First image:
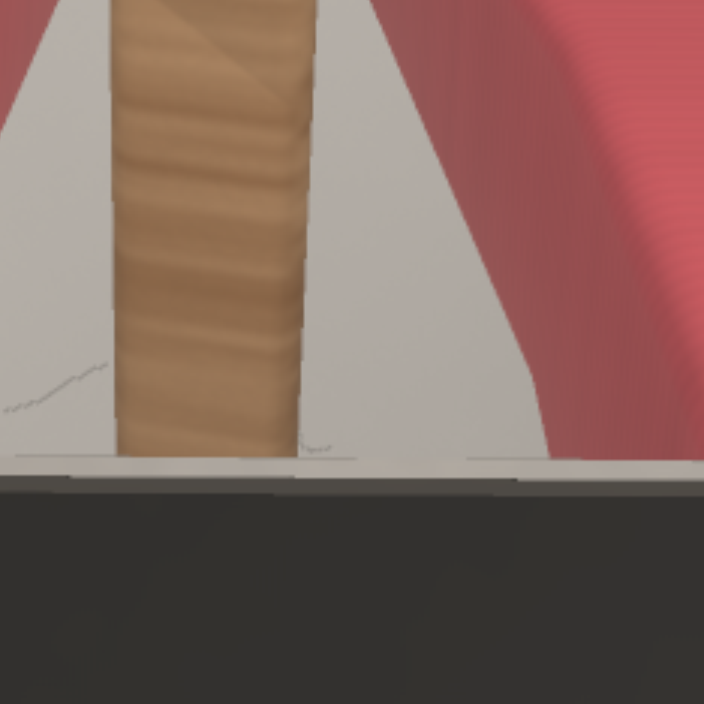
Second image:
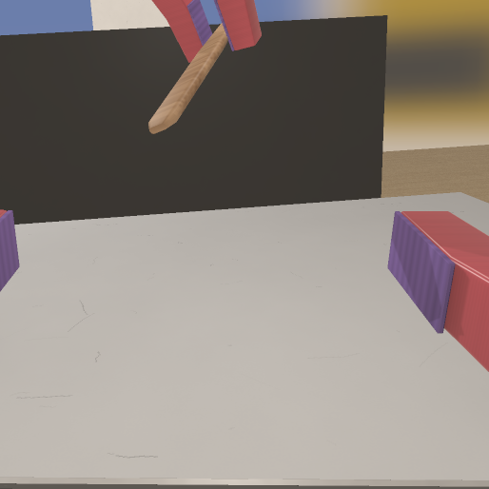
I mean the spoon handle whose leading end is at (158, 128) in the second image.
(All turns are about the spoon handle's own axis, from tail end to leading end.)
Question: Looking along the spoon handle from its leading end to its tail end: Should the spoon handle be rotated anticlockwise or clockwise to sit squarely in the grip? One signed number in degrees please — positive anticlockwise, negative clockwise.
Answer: -10
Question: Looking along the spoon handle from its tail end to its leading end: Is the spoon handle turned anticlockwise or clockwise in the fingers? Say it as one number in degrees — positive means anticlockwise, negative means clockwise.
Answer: -10
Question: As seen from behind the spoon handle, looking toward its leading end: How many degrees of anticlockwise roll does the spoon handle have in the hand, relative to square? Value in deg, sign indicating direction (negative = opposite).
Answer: -10
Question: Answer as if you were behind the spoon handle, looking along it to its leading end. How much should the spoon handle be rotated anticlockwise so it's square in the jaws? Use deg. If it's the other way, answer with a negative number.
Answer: 10
